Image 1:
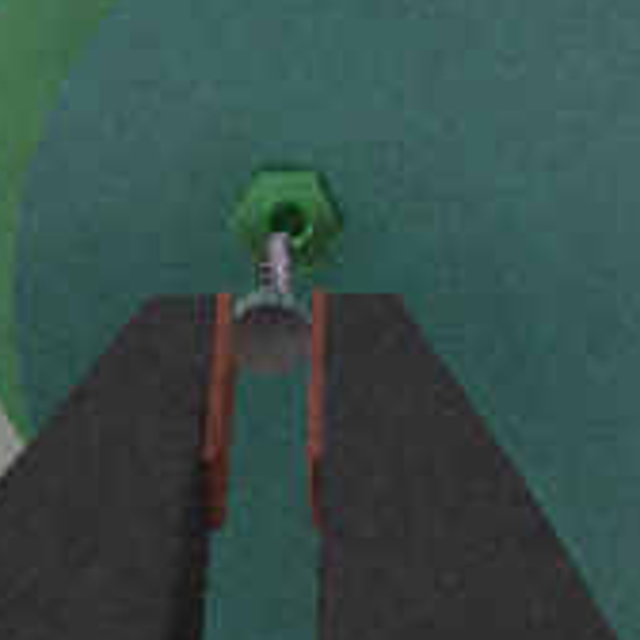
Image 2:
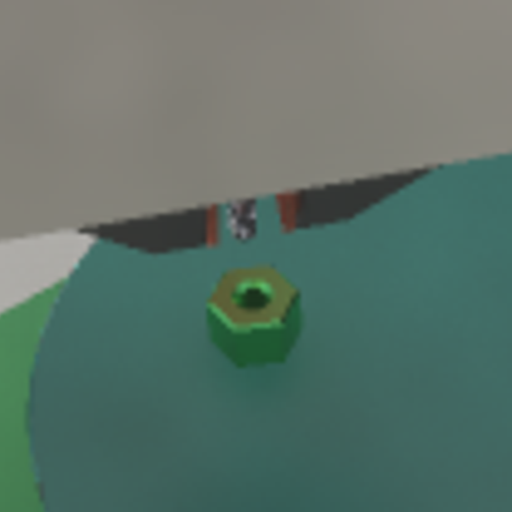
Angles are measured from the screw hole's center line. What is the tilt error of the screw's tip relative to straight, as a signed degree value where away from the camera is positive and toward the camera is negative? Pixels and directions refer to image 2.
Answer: +17°

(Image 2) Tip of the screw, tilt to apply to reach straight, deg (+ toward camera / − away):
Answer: 17°
